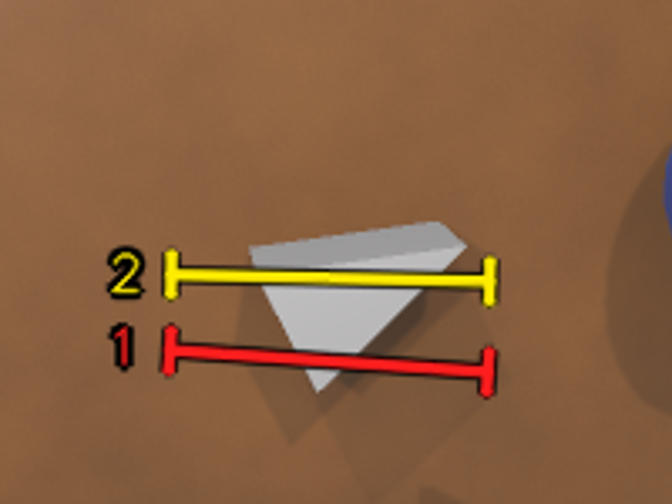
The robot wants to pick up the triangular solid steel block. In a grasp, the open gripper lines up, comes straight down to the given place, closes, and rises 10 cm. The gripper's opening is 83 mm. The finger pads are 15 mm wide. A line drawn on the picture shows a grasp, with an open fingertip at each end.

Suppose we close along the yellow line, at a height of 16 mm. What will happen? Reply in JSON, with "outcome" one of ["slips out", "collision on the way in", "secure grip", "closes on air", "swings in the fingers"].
{"outcome": "secure grip"}
